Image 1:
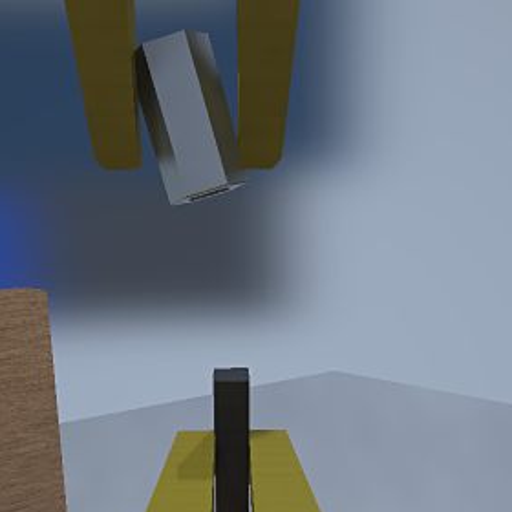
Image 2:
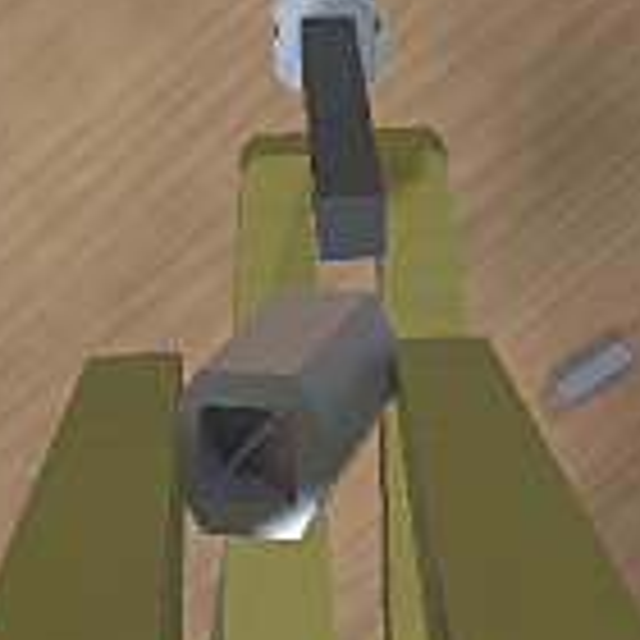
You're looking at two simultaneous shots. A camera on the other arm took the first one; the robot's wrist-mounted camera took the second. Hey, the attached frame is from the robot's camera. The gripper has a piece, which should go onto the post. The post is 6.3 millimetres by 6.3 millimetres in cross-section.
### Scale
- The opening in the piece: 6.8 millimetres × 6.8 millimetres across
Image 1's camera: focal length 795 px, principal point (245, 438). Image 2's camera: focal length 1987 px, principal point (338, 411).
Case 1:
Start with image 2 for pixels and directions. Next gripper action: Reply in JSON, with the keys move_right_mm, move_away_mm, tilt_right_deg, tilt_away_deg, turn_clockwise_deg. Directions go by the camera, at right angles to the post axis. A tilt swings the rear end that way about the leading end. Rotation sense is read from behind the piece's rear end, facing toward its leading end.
{"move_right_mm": 3.0, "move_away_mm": 3.1, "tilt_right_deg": 15, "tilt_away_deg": 14, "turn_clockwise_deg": 0}
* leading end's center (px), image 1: (209, 194)
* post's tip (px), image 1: (231, 374)
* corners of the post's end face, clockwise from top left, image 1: (213, 368), (248, 367), (249, 380), (213, 381)
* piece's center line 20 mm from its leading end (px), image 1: (173, 67)
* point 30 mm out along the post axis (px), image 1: (229, 200)
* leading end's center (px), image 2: (330, 361)
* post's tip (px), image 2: (351, 228)
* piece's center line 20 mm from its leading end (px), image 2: (260, 440)
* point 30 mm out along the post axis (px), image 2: (371, 387)
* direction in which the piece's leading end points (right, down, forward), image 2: [0.23, -0.29, 0.93]
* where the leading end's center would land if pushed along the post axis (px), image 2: (315, 201)
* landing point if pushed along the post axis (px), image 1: (213, 368)
